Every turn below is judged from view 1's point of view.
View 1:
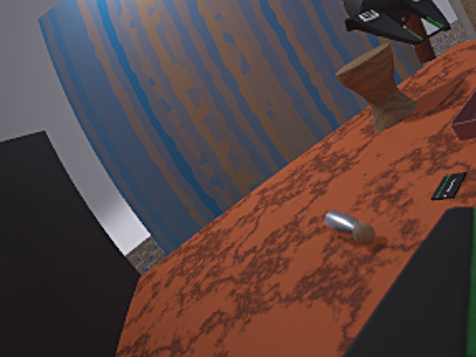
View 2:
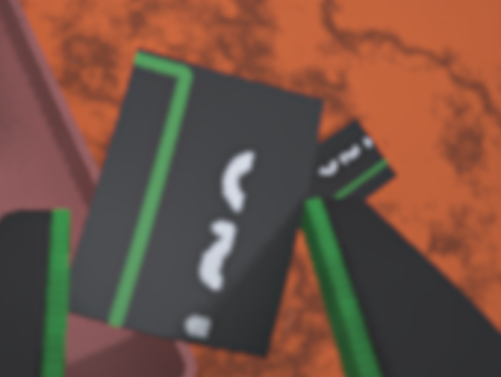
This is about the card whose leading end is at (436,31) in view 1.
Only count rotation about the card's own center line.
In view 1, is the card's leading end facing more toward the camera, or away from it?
Toward
